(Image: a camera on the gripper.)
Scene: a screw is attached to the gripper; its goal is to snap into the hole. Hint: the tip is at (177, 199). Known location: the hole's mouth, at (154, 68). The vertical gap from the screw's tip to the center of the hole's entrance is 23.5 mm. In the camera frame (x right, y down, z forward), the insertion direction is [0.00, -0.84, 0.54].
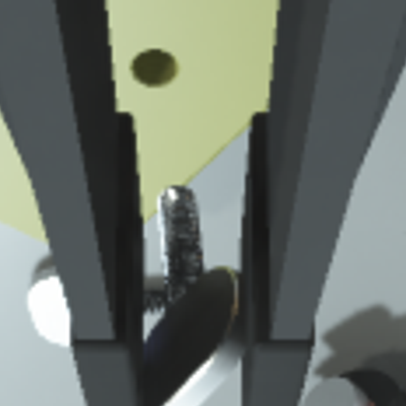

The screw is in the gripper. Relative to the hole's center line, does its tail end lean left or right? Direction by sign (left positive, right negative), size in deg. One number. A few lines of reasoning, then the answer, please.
Tip at (177, 199)
30 mm back along its center line: (194, 370)
If it were straight, that would be at (174, 395)
The difference has a component of 18.8 px right
At about 8.89 px/mm, that's 18.8 / 8.89 = 2.1 mm
Its tail end leans asin(2.1 / 30) = 4° that way, so its tip points left
Final answer: -4

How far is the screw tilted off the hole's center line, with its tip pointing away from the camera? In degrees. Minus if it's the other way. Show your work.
If it were straight, the screw would be seen about 47° from end-on
It's seen about 39° from end-on
Its tail end leans 47 - 39 = 8° towards the camera, so its tip points away from the camera
Final answer: +8

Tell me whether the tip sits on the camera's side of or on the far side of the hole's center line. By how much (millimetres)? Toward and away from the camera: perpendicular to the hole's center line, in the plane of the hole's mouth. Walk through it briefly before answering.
Tip at (177, 199), hole at (154, 68)
Gap along the axis ≈ 23.5 mm
Pushed straight in, it lands at (178, 71)
Its miss has a component of 2.1 px away from the camera
Scale that way ≈ 5.73 px/mm
Offset = 2.1 / 5.73 = 0.4 mm
Final answer: 0.4 mm to the far side

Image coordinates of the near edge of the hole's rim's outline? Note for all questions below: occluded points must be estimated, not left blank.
(155, 50)

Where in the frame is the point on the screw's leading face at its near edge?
(177, 184)

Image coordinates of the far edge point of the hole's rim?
(154, 85)

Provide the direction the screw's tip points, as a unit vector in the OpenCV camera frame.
[-0.07, -0.75, 0.66]
